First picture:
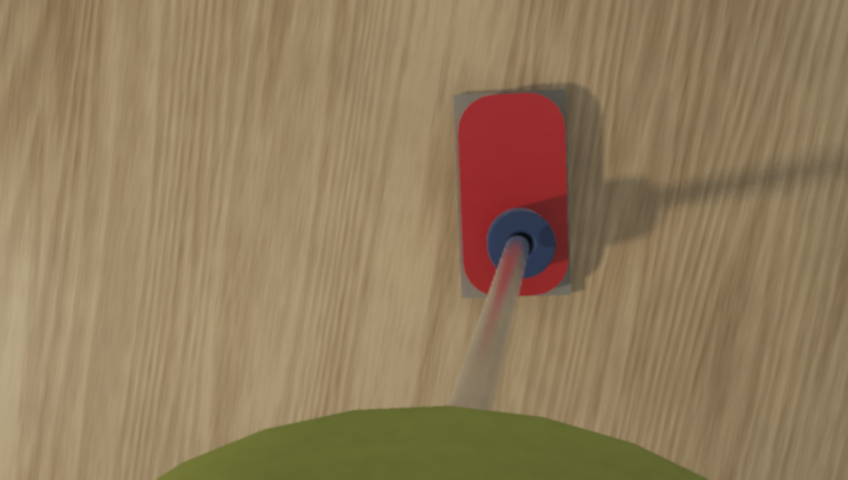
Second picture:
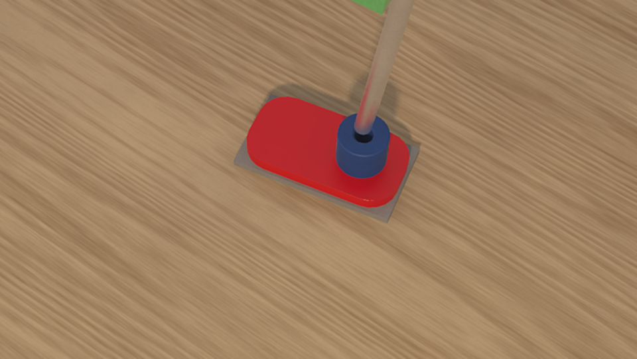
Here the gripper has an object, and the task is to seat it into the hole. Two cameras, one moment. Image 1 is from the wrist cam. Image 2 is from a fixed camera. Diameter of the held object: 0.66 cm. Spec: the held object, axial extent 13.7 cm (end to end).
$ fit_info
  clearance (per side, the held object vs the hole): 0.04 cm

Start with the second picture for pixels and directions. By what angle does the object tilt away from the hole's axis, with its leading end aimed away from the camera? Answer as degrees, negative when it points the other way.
+9
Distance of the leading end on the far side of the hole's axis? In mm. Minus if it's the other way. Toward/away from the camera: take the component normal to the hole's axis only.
-1
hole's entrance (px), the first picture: (521, 245)
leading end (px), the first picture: (517, 247)
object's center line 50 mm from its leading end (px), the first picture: (501, 302)
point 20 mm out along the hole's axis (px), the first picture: (525, 253)
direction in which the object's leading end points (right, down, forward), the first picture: [0.19, -0.23, 0.95]
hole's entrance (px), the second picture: (363, 133)
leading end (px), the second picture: (362, 126)
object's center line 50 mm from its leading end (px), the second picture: (383, 60)
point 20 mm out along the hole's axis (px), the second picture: (367, 102)
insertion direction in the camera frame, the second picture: [-0.02, 0.52, 0.86]
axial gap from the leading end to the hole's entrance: 7 mm
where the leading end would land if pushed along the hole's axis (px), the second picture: (361, 136)
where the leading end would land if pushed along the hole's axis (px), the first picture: (516, 244)
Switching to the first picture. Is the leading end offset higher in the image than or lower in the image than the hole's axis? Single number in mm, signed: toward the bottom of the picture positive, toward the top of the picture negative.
0
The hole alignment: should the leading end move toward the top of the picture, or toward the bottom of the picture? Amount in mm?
0 mm
